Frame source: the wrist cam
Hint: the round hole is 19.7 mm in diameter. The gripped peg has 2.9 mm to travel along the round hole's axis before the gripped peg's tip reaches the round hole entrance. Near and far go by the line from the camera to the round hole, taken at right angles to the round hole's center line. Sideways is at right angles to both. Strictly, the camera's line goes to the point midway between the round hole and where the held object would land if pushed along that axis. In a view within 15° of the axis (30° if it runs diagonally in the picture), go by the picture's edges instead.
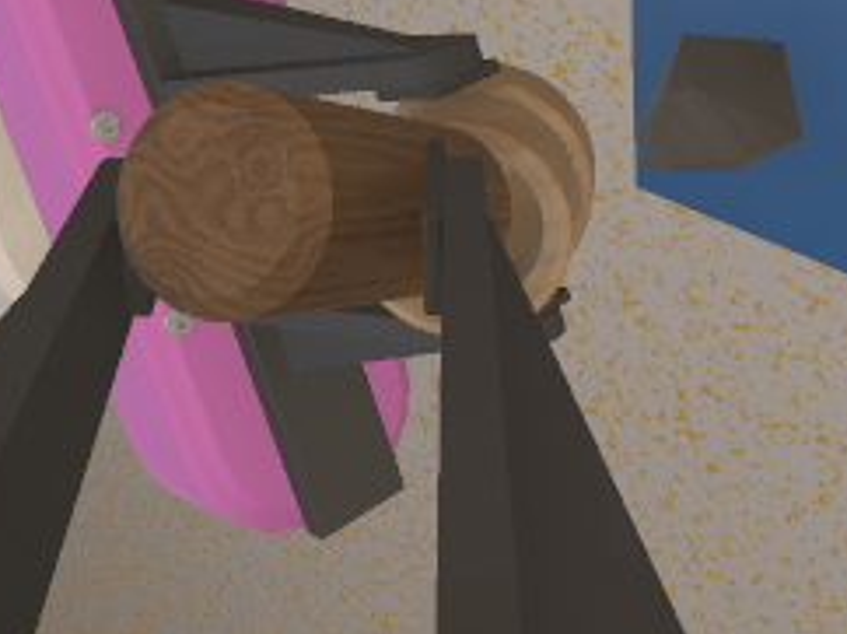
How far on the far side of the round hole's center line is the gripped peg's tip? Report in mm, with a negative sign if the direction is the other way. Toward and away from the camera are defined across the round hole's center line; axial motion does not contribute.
-2.6
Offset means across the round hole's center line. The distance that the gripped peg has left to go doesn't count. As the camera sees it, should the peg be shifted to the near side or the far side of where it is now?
the far side
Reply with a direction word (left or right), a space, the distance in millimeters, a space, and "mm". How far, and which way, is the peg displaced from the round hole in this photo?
left 3.7 mm
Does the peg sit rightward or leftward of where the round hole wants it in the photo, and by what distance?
Leftward, 3.7 mm
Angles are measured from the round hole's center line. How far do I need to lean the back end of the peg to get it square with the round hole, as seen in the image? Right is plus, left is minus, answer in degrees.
17°
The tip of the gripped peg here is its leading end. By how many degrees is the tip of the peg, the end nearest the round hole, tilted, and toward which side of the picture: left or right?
17° to the right
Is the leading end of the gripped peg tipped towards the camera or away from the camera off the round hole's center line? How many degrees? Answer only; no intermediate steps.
away, 12 degrees
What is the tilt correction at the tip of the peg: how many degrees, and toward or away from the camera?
12° toward the camera
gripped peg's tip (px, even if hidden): [435, 209]
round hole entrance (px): [459, 234]
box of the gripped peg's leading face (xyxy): [373, 143, 499, 276]
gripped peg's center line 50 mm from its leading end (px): [231, 201]
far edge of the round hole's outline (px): [426, 304]
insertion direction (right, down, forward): [0.14, -0.28, 0.95]
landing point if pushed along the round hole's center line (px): [439, 202]
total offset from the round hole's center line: 4.5 mm
